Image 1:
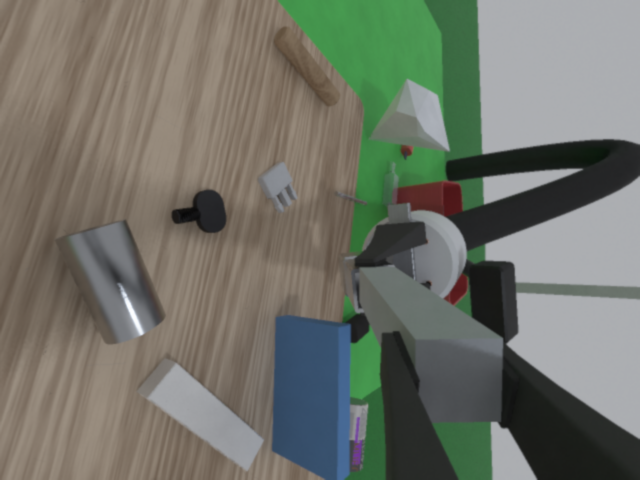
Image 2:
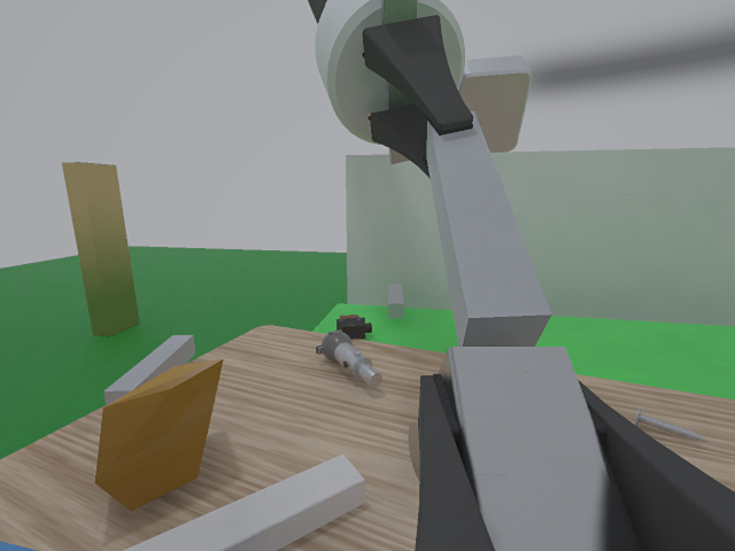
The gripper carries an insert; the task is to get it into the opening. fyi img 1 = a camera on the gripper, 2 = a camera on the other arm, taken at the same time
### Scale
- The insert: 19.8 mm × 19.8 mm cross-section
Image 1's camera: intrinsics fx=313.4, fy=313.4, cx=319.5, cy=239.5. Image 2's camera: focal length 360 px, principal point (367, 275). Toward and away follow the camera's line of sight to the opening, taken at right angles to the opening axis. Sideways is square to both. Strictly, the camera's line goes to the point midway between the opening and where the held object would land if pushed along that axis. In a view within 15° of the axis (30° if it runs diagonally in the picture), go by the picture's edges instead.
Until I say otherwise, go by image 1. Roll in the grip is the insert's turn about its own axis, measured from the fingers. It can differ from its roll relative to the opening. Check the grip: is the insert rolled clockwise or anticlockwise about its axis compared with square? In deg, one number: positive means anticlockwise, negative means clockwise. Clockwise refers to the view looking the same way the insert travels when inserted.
0

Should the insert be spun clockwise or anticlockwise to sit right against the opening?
anticlockwise

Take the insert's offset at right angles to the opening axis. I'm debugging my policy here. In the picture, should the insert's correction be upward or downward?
Downward

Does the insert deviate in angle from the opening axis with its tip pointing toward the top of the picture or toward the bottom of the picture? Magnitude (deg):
0 degrees

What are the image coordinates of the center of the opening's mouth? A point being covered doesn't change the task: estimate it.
(375, 288)

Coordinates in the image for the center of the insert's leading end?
(377, 284)

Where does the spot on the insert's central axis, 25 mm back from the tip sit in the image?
(386, 295)

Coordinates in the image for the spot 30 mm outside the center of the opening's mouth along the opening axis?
(387, 303)

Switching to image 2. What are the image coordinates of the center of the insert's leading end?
(502, 337)

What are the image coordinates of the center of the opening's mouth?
(492, 371)

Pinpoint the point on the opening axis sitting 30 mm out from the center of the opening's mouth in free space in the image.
(470, 275)

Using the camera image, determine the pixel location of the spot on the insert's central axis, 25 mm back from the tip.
(483, 266)

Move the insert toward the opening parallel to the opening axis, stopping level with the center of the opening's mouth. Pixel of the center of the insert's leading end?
(511, 371)

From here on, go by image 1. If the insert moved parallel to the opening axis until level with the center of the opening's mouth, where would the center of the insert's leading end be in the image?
(373, 281)
